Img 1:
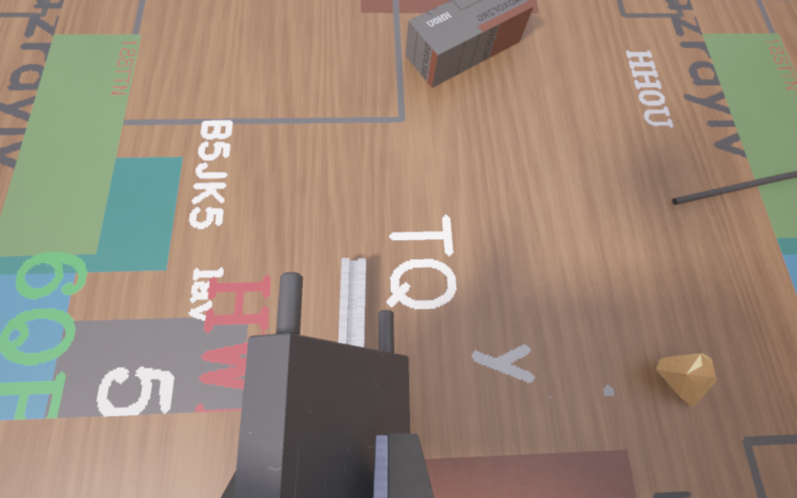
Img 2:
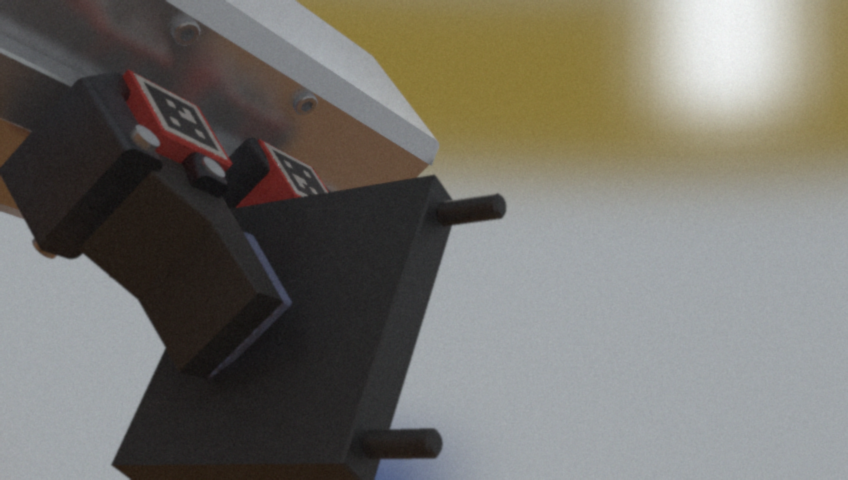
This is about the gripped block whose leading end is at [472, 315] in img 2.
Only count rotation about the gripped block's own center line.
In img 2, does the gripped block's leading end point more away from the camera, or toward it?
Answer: Toward
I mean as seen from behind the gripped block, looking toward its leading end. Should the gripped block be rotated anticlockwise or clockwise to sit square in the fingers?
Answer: Clockwise
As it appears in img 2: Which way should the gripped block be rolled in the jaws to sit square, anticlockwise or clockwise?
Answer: Anticlockwise
